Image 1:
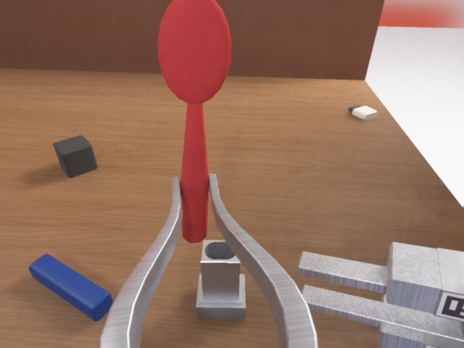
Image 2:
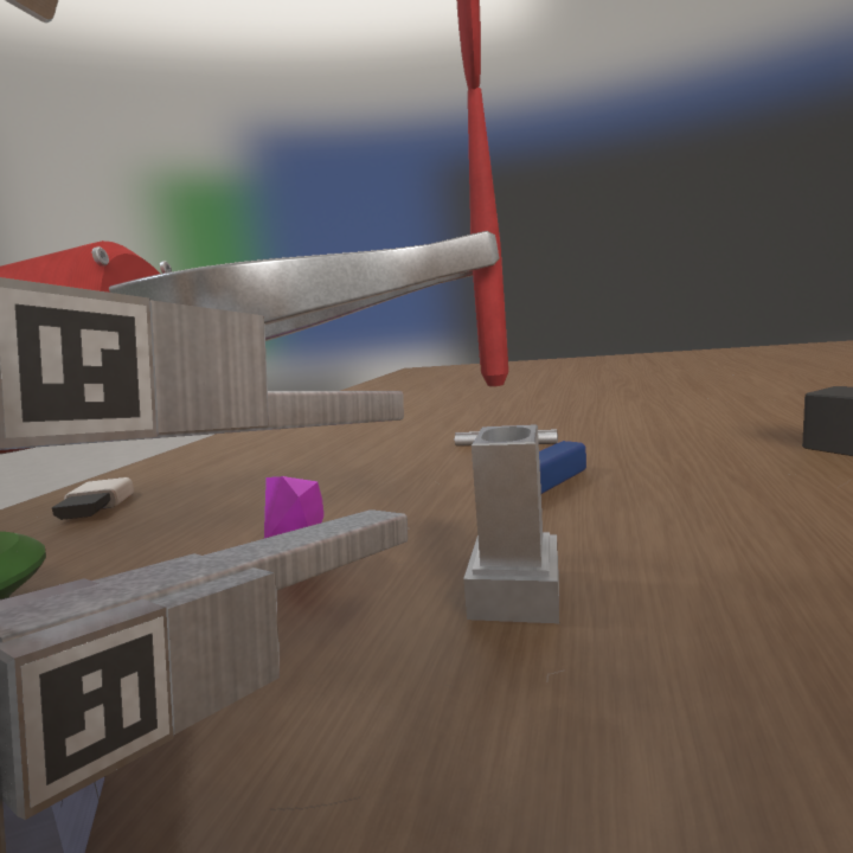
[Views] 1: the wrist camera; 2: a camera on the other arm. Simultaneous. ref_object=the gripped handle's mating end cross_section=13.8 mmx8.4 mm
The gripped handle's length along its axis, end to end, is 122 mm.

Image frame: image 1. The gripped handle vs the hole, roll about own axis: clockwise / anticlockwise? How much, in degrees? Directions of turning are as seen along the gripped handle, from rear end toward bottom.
Anticlockwise, 9°
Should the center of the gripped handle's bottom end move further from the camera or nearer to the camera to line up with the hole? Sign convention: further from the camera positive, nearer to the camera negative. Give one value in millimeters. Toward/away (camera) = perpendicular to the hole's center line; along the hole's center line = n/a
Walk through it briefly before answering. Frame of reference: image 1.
Image 1: bottom at [194, 239], hole at [220, 250]
Image 2: bottom at [495, 384], hole at [506, 433]
Let g be the gap along the axis, d the offset away from image 1's camera, and s the offset to the right in image 1
s ≈ -14.6 mm
In image 1 it looks 6.3 mm out along the axis: 0.67 g + 0.74 d + 0.04 s = 6.3
In image 2 it looks 15.7 mm out along the axis: 0.98 g - 0.22 s = 15.7
Solving: g = 12.7 mm, d = -2.2 mm
=> 2.2
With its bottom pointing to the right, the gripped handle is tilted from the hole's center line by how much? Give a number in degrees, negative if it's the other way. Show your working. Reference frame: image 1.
Bottom at [194, 239]
50 mm back along its center line: [194, 165]
If it were straight, that would be at [188, 164]
The difference has a component of 6.3 px to the right
At about 2.14 px/mm, that's 6.3 / 2.14 = 2.9 mm
Its rear end leans asin(2.9 / 50) = 3° that way, so its bottom points to the left
=> -3
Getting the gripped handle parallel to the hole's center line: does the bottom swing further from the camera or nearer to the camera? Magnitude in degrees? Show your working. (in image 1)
If it were straight, the gripped handle would be seen about 44° from end-on
It's seen about 43° from end-on
Its rear end leans 44 - 43 = 1° nearer to the camera, so its bottom points further from the camera
=> Nearer, 1°
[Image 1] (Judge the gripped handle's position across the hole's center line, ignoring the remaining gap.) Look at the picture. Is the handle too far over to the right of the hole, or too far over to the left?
left
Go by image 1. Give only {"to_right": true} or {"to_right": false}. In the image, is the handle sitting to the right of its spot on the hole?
{"to_right": false}
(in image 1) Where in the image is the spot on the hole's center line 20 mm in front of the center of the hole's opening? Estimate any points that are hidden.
[220, 225]
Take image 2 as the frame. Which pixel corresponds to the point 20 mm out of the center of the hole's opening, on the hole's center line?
[502, 364]
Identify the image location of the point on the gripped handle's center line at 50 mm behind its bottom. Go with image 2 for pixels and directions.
[483, 213]
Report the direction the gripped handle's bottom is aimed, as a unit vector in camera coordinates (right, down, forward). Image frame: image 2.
[0.10, 0.96, 0.25]
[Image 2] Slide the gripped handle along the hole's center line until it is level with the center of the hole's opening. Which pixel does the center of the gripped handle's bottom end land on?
[497, 424]
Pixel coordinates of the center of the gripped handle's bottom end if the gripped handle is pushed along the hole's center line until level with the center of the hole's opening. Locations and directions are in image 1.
[195, 255]
